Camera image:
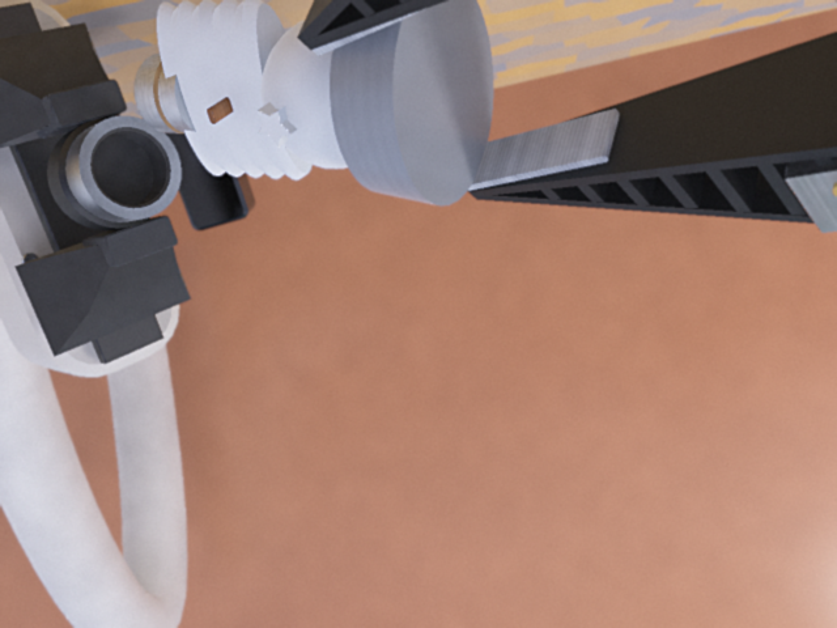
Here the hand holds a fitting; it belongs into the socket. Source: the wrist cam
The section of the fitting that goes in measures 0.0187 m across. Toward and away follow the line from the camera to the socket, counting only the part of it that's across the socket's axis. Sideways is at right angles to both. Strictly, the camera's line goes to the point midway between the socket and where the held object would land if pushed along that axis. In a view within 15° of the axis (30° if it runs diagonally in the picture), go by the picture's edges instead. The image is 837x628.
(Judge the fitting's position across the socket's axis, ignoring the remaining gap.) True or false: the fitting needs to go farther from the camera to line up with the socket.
False
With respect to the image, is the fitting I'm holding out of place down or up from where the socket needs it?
up
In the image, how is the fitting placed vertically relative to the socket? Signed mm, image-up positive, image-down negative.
+14 mm
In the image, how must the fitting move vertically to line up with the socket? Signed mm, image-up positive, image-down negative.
-14 mm
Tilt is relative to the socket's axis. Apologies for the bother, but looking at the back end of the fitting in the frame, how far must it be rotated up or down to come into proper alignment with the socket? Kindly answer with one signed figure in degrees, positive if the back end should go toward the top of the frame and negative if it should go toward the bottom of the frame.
+16°
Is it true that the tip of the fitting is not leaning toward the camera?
No
